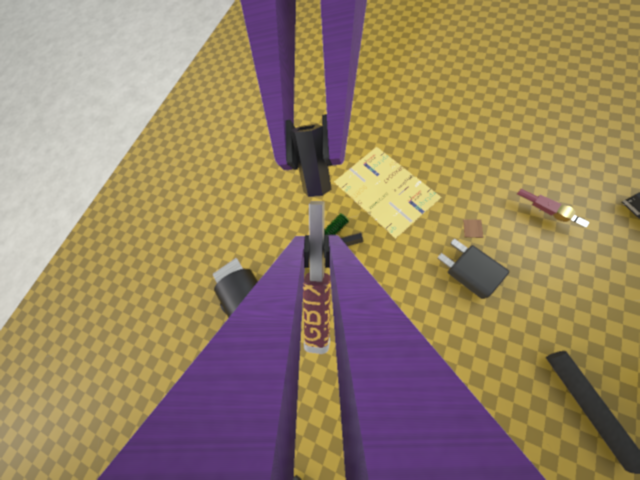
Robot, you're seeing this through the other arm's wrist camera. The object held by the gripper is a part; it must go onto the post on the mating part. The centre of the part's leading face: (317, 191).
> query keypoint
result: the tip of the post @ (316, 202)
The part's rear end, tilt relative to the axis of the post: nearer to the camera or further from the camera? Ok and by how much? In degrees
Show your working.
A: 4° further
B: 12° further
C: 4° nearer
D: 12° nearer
If it were straight, the part would be seen about 78° from end-on
It's seen about 66° from end-on
Its rear end leans 78 - 66 = 12° nearer to the camera, so its leading end points further from the camera
Final answer: D

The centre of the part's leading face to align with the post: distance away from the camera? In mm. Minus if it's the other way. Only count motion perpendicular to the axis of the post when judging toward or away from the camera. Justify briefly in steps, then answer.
Leading end at (317, 191), post at (316, 202)
Gap along the axis ≈ 5.6 mm
Pushed straight on, it lands at (317, 203)
Its miss has a component of 0.7 px nearer to the camera
Scale that way ≈ 0.55 px/mm
Offset = 0.7 / 0.55 = 1.3 mm
Final answer: 1.3

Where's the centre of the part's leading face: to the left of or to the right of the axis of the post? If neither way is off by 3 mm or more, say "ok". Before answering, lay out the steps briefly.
Leading end at (317, 191), post at (316, 202)
Gap along the axis ≈ 5.6 mm
Pushed straight on, it lands at (317, 203)
Its miss has a component of 0.7 px to the right
Scale that way ≈ 2.17 px/mm
Offset = 0.7 / 2.17 = 0.3 mm
Final answer: ok

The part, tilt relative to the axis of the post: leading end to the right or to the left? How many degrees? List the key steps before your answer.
Leading end at (317, 191)
20 mm back along its center line: (309, 146)
If it were straight, that would be at (317, 144)
The difference has a component of 7.8 px to the left
At about 2.4 px/mm, that's 7.8 / 2.4 = 3.2 mm
Its rear end leans asin(3.2 / 20) = 9° that way, so its leading end points to the right
Final answer: right, 9°

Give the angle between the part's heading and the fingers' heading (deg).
39°

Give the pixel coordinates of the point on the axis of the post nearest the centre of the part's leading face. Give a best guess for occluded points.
(316, 190)

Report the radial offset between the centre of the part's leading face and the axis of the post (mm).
1.3 mm
